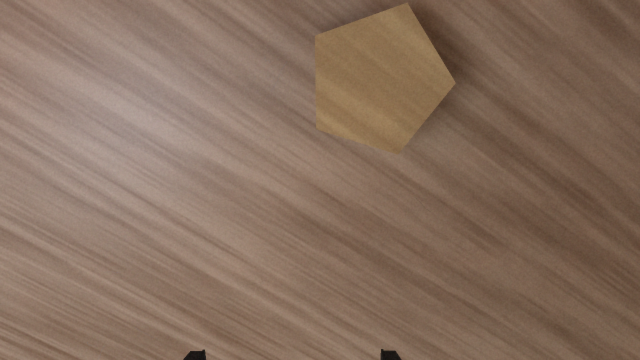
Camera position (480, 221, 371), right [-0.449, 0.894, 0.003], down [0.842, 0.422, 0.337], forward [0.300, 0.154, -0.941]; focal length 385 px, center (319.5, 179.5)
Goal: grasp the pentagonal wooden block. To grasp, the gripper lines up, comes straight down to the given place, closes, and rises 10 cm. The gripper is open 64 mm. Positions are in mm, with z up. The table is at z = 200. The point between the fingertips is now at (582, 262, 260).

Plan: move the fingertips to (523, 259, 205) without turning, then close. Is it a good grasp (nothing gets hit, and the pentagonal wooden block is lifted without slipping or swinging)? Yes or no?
No

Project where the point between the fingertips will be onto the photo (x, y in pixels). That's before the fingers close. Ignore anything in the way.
(350, 172)

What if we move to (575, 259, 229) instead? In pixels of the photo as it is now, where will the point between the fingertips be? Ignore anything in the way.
(297, 290)

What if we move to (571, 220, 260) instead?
(195, 294)

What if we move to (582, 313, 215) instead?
(392, 325)
